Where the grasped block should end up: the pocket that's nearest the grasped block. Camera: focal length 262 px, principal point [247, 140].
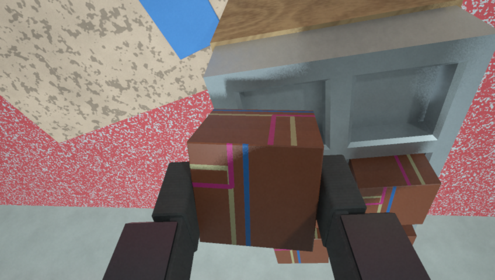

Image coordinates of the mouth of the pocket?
[285, 122]
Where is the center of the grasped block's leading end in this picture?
[262, 153]
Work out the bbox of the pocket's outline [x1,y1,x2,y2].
[238, 83, 326, 153]
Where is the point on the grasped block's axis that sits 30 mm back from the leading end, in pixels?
[254, 199]
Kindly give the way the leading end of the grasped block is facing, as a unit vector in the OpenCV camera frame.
[0.13, -0.41, 0.90]
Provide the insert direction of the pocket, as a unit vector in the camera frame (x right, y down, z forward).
[0.07, -0.68, 0.73]
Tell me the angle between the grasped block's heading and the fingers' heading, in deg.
16°
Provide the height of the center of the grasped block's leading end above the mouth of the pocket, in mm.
27.2 mm
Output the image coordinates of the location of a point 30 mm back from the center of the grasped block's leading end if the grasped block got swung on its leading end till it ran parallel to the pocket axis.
[259, 220]
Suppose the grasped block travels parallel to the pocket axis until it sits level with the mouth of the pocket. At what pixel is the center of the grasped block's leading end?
[263, 112]
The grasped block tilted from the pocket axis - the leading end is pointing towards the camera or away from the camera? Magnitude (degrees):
Away, 18°
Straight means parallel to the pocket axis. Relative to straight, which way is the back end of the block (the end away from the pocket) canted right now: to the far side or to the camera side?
Camera side
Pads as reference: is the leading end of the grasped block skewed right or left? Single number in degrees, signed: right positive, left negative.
+7
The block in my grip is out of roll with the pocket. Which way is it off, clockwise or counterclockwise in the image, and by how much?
Clockwise, by 8°.
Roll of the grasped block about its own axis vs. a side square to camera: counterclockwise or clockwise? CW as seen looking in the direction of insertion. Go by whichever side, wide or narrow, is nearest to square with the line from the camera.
Counterclockwise
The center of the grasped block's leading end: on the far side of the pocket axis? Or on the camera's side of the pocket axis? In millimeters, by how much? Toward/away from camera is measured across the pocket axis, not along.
Camera's side, 6.5 mm
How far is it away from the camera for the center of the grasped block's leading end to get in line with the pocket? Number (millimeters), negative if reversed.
+6.5
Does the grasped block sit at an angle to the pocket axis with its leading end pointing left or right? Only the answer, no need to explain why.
Right
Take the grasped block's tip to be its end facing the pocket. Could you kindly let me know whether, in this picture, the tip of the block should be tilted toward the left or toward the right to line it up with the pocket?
The tip should be tilted toward the left.
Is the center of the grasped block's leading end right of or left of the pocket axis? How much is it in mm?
Left, 10.3 mm
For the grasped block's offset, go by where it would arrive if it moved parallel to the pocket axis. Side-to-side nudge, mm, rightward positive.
10.3 mm
